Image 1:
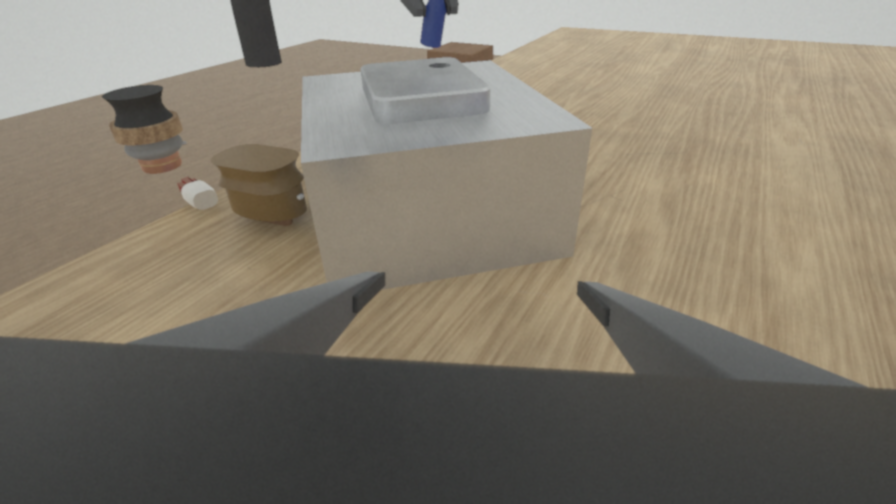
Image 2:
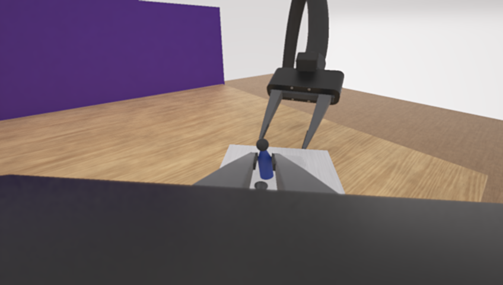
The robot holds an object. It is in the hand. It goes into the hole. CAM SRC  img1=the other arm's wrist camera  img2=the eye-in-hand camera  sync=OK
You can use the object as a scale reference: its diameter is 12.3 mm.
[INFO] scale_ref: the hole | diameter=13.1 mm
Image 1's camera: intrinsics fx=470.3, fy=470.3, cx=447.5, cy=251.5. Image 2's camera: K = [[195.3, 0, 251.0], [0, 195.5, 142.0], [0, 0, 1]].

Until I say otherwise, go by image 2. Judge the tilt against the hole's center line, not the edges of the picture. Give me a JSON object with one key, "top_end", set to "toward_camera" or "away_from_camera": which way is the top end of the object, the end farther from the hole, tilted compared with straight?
{"top_end": "away_from_camera"}
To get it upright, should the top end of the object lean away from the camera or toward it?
toward
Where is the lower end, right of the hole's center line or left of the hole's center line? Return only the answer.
right
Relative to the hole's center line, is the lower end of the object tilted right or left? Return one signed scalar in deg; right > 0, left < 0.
9
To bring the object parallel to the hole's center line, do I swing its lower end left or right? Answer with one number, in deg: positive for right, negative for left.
-9
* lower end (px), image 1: (430, 44)
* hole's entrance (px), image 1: (439, 65)
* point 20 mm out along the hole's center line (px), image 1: (438, 28)
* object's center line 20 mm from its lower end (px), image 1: (435, 6)
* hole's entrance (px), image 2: (261, 185)
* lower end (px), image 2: (266, 176)
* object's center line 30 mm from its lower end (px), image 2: (262, 145)
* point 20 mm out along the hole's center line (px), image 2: (261, 168)
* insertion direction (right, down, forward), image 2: [0.00, 0.87, 0.49]
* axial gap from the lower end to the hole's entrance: 11.7 mm
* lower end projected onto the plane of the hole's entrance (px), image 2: (266, 186)
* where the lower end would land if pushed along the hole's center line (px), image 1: (431, 66)
